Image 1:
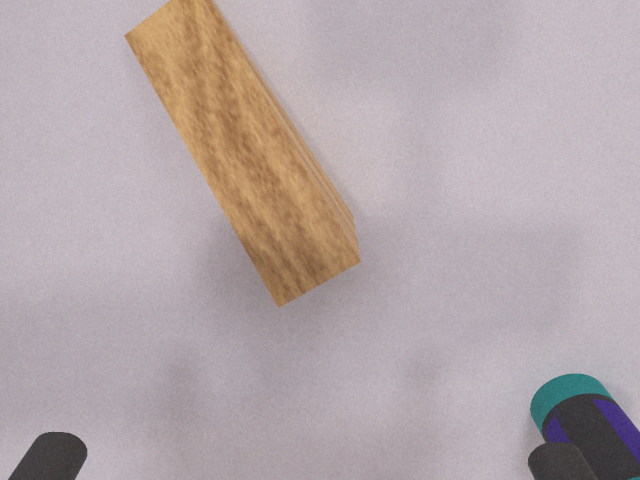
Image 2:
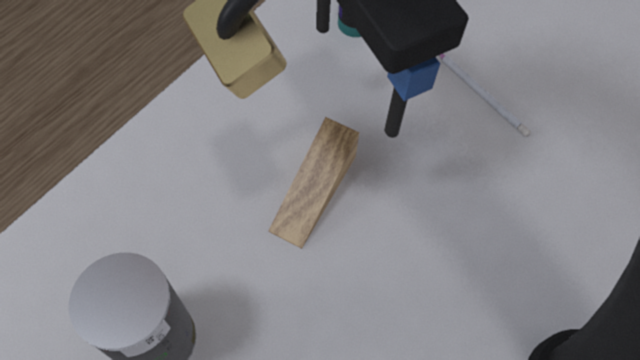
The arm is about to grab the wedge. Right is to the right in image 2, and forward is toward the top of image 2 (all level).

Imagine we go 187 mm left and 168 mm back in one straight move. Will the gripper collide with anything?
Yes
